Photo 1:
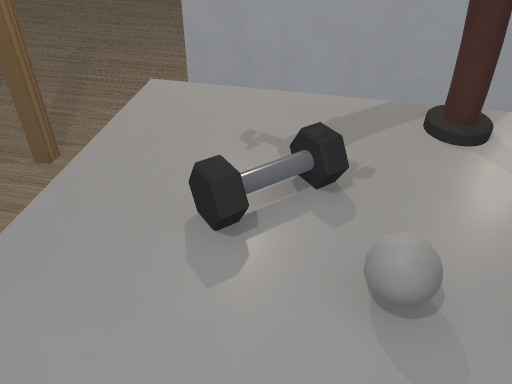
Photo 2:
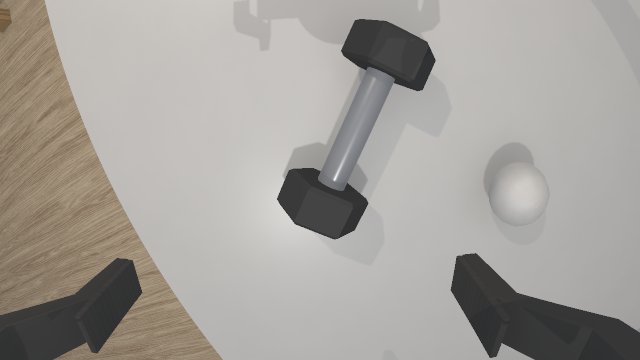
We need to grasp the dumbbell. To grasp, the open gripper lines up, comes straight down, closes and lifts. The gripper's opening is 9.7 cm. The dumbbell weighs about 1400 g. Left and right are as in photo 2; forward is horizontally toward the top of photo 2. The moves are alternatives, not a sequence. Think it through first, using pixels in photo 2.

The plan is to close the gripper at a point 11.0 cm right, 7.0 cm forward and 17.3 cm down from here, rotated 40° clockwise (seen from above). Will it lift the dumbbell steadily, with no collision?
Open fingertips: [402, 28] and [487, 111]
Their height above the table: 4.5 cm
Way in: a finger hits the dumbbell at [402, 30].
Answer: No

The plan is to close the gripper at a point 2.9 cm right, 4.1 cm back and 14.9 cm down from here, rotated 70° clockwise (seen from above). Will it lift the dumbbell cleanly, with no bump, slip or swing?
Open fingertips: [322, 157] and [366, 268]
Their height above the table: 6.9 cm
Way in: clear.
Between the pads: nothing. They close 0.5 cm short of it.
Answer: No

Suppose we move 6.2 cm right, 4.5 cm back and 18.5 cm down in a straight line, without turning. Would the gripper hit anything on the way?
Path of the gripper's tip: [288, 282] to [381, 204]
Height above the table: 21.8 cm to 3.3 cm
After 16.7 cm, a finger hits the dumbbell at [309, 204].
Answer: Yes.
